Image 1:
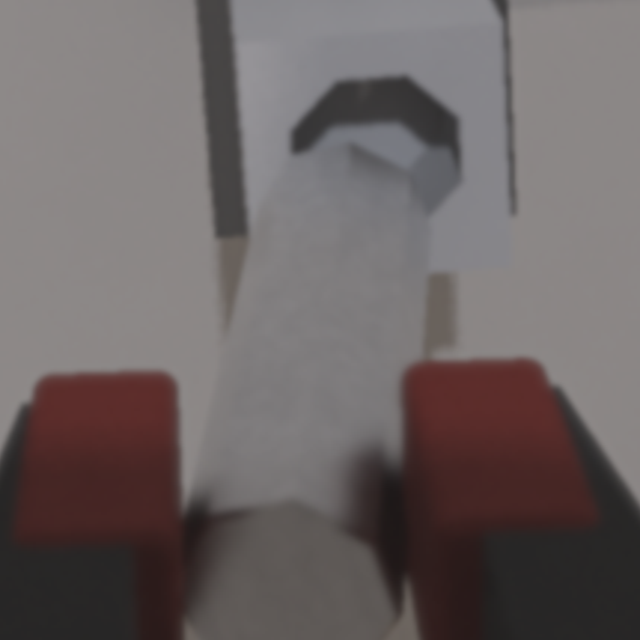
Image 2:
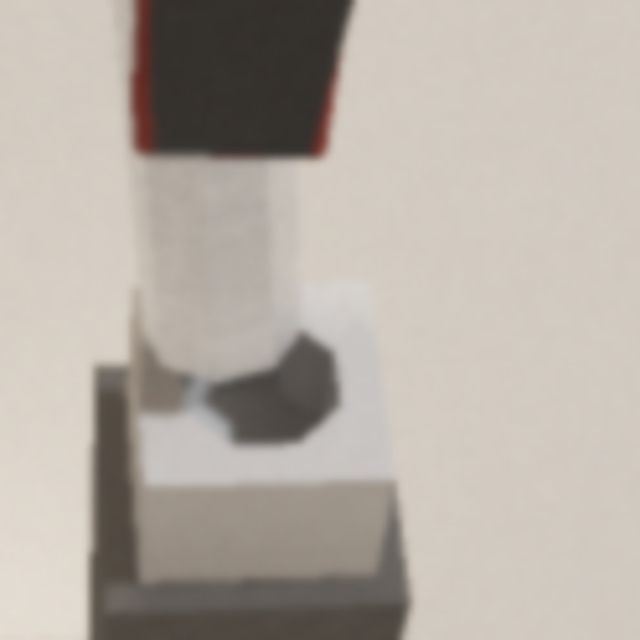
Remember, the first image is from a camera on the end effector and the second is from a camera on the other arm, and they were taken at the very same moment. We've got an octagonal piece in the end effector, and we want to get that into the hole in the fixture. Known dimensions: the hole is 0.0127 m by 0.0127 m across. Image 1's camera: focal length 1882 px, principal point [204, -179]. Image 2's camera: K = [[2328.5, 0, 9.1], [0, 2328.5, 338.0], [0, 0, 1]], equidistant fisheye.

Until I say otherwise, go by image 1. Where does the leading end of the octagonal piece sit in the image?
[344, 215]
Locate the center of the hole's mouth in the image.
[376, 156]
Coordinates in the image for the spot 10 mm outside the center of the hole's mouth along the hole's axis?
[392, 215]
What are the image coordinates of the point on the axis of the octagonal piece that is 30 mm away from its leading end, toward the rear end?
[302, 483]
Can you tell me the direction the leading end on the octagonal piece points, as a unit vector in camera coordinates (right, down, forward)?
[0.15, -0.33, 0.93]
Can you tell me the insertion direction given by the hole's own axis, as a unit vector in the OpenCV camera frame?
[-0.02, -0.24, 0.97]
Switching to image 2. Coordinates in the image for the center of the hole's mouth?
[260, 380]
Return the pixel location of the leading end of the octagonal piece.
[222, 329]
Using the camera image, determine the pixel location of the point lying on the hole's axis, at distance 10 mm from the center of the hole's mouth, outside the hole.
[269, 303]
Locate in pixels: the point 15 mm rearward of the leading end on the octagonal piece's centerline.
[213, 183]
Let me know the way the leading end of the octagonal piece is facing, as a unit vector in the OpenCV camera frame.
[0.11, 0.73, 0.67]
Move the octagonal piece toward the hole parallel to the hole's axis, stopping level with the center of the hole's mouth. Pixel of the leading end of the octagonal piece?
[219, 353]
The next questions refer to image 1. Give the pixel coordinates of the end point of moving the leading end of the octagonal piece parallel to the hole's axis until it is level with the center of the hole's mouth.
[340, 197]
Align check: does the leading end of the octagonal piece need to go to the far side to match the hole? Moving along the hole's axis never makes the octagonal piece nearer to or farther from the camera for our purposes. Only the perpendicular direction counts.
No
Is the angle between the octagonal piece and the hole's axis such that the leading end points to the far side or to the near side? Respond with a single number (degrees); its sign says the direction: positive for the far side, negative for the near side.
-3
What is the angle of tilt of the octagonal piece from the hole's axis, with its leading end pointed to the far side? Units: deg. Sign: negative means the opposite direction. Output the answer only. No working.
-3
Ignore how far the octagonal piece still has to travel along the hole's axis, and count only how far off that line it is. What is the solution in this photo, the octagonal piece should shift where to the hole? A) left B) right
B
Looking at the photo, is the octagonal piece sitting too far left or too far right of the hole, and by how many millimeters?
Too far left, 3 mm
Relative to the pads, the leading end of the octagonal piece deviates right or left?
Right
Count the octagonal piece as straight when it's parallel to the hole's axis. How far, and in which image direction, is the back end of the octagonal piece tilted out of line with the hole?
11° to the left
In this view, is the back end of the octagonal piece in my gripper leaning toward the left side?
Yes
